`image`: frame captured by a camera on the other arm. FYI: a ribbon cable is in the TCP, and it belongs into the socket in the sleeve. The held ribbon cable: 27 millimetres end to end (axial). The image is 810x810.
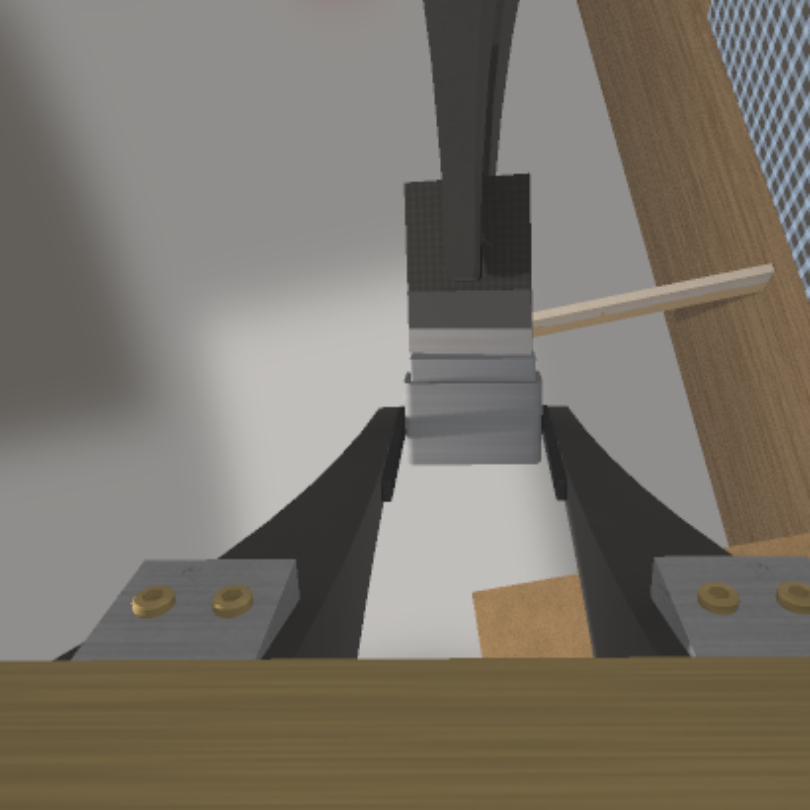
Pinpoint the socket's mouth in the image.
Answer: x=472, y=354

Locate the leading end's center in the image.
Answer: x=469, y=353

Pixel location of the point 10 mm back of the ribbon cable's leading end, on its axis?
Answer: x=467, y=290

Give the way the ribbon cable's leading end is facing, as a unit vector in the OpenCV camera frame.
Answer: [0.02, 0.99, 0.12]

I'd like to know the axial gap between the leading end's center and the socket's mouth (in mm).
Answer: 11.5

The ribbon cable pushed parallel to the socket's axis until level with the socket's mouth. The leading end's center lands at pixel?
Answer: x=470, y=421

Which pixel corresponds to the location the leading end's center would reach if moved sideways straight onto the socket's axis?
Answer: x=472, y=303

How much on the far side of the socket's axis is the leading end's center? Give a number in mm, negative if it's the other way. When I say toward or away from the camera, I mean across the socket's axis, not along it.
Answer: -42.2

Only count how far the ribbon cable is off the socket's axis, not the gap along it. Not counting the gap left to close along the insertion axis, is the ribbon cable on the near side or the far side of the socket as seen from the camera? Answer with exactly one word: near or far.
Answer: near

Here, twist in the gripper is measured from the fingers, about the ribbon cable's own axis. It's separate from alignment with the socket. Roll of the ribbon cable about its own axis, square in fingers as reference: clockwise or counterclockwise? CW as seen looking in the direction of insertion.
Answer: Clockwise

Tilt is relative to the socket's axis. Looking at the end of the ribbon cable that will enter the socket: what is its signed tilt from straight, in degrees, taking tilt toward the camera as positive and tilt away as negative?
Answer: 9°

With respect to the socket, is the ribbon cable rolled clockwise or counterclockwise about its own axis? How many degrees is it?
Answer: 20 degrees clockwise
